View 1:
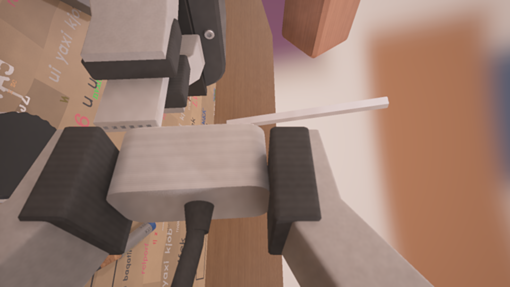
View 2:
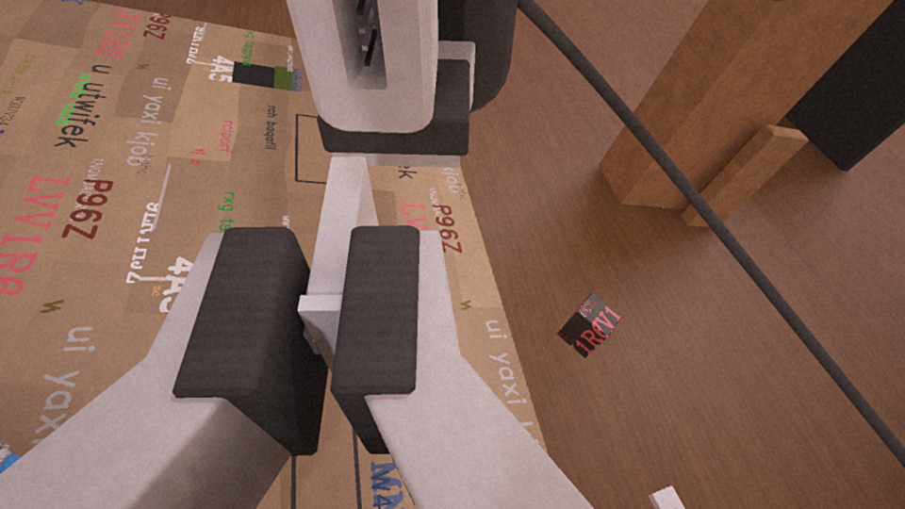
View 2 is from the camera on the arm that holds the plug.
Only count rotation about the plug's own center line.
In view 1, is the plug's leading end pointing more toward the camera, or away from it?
toward
